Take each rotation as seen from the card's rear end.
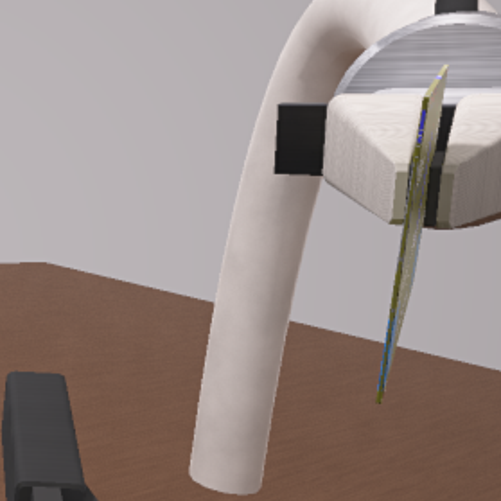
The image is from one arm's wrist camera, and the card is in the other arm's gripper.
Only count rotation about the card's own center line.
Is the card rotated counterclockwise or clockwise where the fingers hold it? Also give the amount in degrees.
counterclockwise, 3 deg

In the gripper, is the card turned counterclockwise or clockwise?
counterclockwise
